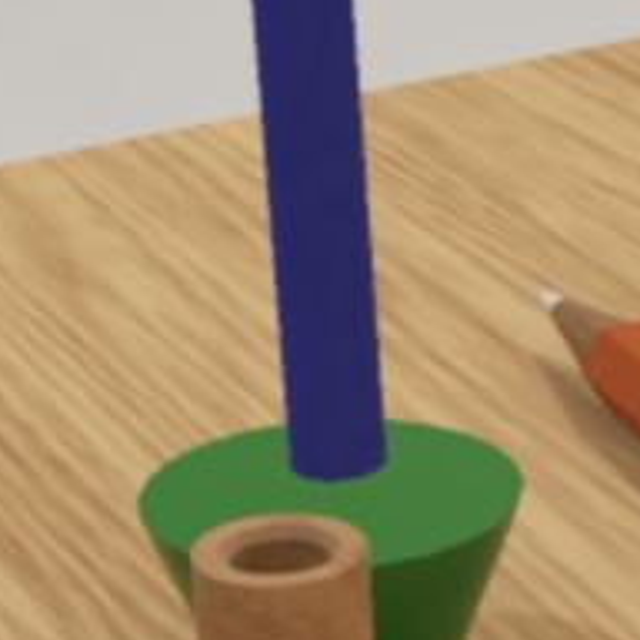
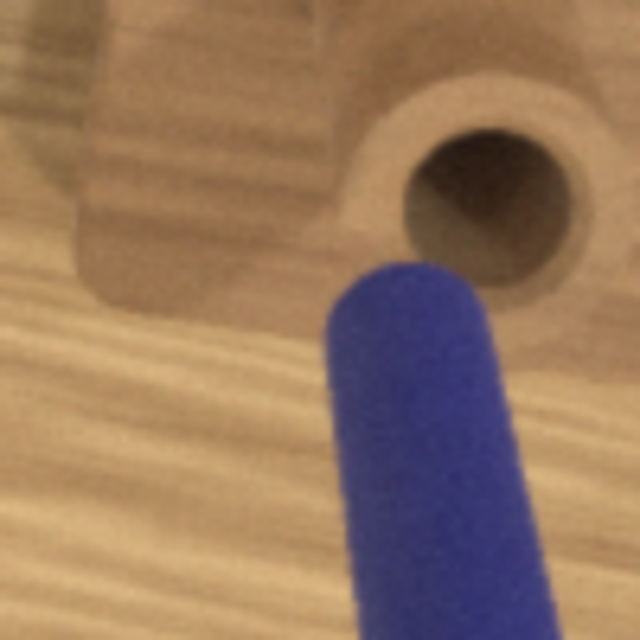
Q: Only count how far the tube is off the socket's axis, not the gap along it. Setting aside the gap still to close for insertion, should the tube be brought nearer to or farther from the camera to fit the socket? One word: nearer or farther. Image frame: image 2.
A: nearer
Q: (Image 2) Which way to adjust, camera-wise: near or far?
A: Near.
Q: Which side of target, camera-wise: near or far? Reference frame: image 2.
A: Far.
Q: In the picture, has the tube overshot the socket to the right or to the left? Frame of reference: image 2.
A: It has overshot to the left.
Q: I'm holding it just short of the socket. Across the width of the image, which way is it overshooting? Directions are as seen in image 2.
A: To the left.
